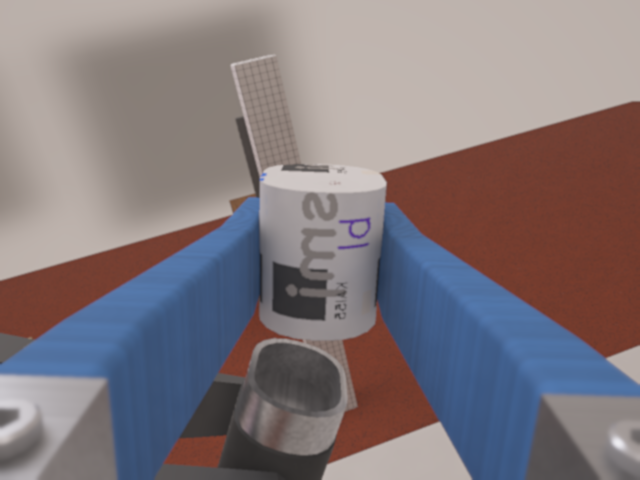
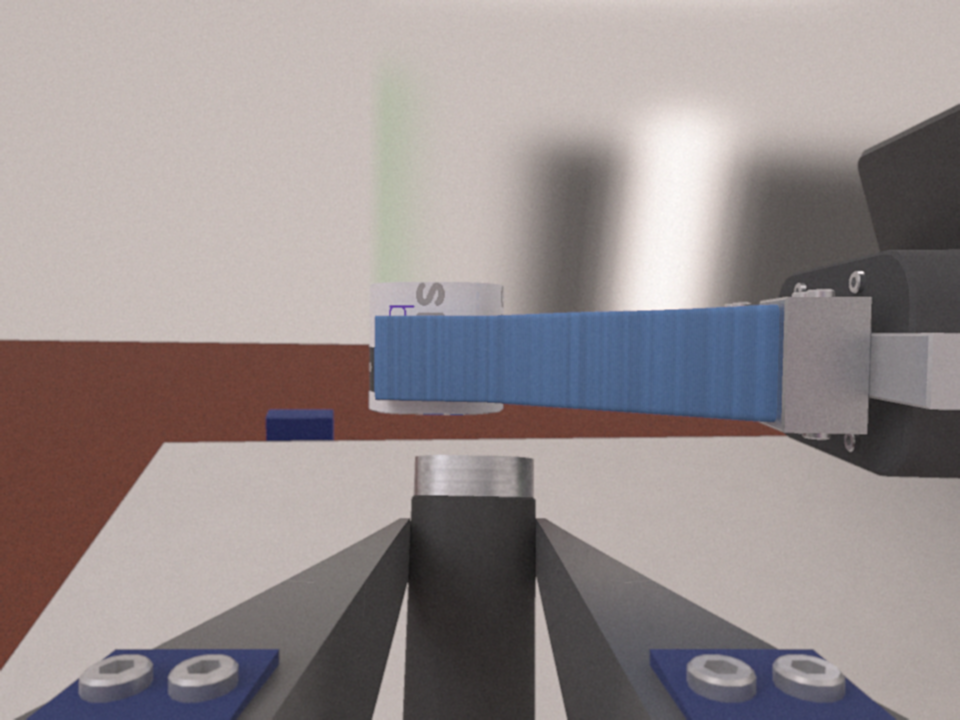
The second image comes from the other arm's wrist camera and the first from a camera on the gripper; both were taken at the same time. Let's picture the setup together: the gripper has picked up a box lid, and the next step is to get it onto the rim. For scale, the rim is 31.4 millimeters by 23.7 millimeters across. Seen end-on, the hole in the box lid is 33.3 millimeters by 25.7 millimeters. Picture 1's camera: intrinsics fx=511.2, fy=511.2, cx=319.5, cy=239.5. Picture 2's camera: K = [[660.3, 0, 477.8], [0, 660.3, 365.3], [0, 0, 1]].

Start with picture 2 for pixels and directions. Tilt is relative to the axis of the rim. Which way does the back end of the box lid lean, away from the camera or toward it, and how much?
Toward the camera, 14 degrees.

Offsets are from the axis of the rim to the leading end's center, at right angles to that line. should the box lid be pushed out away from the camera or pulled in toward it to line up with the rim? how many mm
pulled in toward the camera, 2 mm

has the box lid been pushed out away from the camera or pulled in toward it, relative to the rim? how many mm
pushed out away from the camera, 2 mm

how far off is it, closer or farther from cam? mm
farther, 2 mm

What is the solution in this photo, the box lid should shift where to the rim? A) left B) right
B
